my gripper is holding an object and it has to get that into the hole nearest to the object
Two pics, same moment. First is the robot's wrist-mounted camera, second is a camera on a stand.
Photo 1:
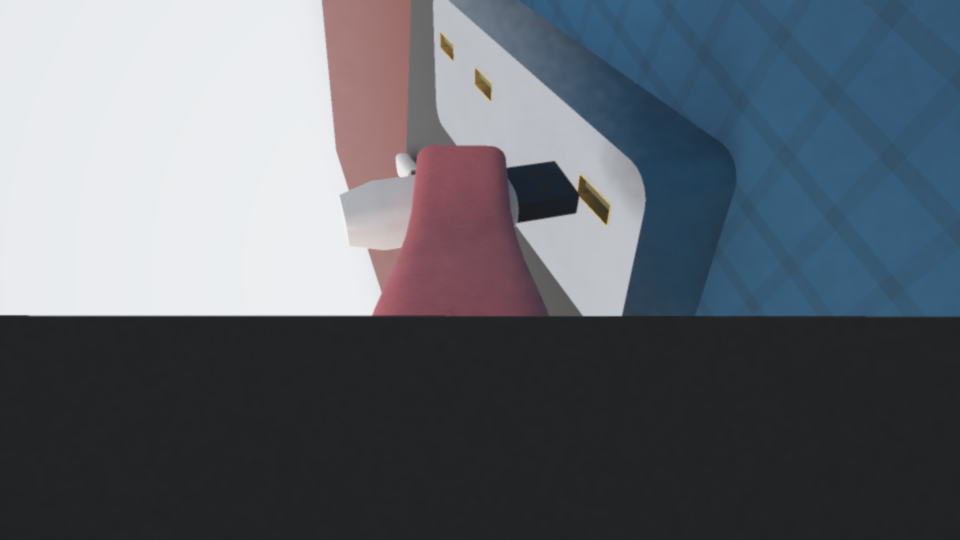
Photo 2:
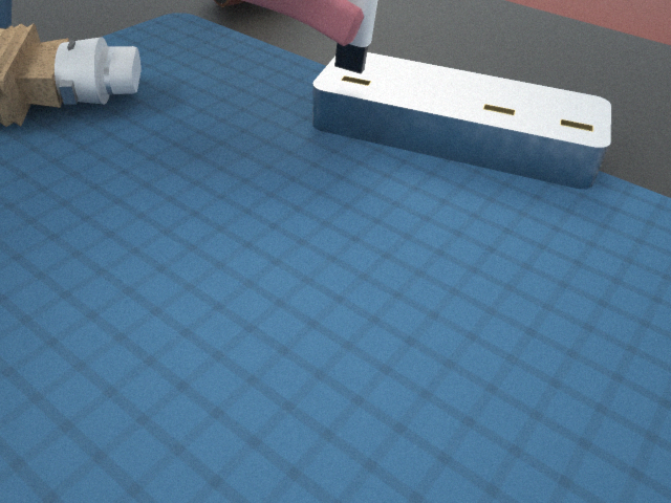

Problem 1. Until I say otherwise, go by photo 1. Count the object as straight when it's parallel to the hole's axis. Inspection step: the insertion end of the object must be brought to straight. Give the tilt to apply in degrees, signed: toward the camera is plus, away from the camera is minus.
-3°
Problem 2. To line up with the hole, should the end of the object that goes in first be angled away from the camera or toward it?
away
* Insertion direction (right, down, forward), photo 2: [-0.04, 0.74, 0.67]
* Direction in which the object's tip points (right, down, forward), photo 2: [-0.11, 0.72, 0.69]
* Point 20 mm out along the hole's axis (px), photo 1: (501, 218)
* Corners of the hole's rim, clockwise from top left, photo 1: (580, 174), (610, 205), (606, 225), (577, 194)
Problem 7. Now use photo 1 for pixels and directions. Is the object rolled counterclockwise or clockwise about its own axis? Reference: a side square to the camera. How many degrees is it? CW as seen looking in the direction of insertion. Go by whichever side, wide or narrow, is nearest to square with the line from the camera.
Clockwise, 36°
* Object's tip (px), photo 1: (566, 186)
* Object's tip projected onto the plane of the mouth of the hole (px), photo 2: (348, 85)
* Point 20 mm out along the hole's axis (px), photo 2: (359, 34)
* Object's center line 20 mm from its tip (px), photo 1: (464, 201)
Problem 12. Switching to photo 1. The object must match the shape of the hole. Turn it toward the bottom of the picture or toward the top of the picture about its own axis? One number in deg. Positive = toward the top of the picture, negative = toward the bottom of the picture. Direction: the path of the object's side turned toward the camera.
2
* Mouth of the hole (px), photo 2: (356, 80)
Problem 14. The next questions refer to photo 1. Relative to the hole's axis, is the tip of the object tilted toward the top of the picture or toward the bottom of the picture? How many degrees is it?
Down, 3°
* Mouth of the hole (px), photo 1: (593, 199)
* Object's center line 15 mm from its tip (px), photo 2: (354, 33)
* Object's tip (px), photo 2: (349, 68)
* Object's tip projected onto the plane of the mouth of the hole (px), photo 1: (601, 179)
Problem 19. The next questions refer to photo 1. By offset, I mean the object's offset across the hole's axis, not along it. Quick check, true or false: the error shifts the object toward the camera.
True
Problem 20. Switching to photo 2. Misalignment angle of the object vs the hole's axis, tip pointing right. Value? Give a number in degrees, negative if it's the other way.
-4
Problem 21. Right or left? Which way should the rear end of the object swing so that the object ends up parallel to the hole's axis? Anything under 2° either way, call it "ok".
Left
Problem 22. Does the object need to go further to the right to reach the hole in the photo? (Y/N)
Y
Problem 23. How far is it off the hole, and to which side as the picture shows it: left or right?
3.2 mm to the left
